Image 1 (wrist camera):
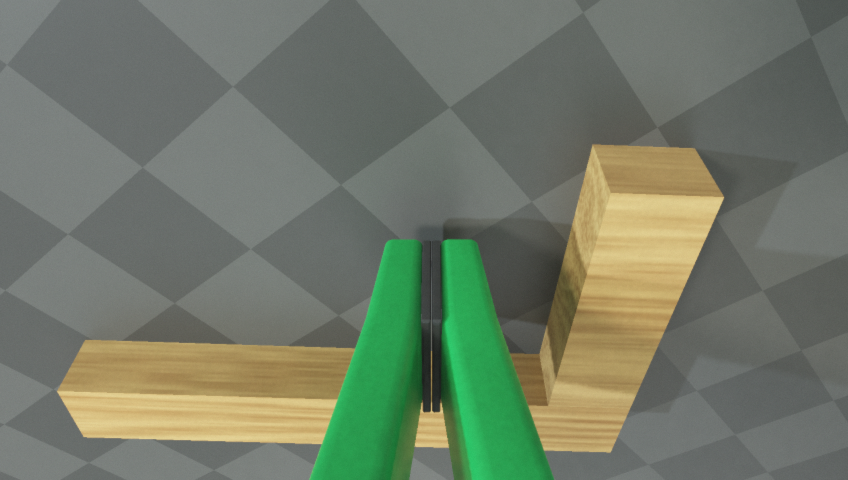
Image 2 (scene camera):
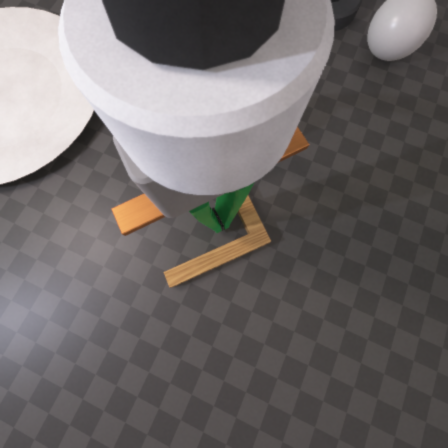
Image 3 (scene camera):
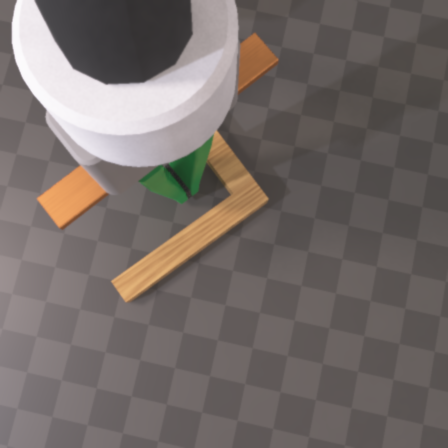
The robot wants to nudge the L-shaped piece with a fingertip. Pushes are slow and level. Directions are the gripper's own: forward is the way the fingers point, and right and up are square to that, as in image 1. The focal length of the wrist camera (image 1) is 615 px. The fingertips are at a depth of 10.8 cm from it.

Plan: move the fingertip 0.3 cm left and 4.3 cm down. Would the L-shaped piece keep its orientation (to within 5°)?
Yes

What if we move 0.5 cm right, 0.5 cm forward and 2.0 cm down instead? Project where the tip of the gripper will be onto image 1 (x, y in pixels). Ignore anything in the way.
[458, 342]

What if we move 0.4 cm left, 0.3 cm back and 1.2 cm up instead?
[407, 250]
